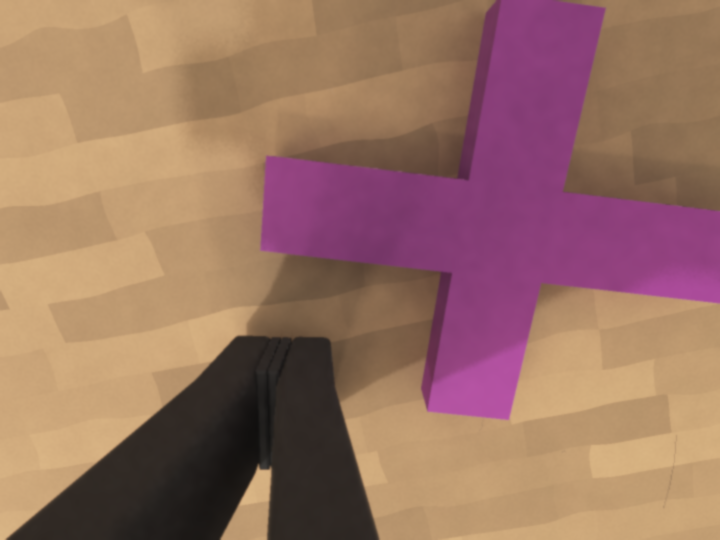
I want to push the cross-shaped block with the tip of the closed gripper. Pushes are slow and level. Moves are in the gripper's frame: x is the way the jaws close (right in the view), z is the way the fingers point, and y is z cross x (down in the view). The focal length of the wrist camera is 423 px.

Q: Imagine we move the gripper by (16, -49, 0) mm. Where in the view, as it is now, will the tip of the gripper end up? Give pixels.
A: (356, 170)

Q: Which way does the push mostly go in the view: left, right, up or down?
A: up

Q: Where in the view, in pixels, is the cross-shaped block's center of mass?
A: (498, 229)

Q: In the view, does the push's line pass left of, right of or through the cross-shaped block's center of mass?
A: Left of it

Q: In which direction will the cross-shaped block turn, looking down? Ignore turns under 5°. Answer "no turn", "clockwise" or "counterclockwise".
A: clockwise

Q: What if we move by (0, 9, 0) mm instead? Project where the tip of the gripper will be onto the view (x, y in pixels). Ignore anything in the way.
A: (284, 413)

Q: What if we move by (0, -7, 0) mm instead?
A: (282, 352)
